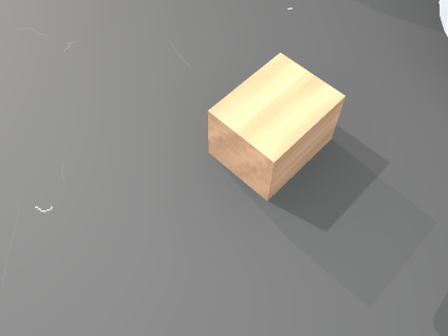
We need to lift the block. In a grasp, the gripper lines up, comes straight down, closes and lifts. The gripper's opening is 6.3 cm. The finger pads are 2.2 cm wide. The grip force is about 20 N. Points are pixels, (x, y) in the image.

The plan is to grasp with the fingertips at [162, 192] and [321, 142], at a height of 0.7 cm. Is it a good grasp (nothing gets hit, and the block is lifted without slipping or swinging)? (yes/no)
no
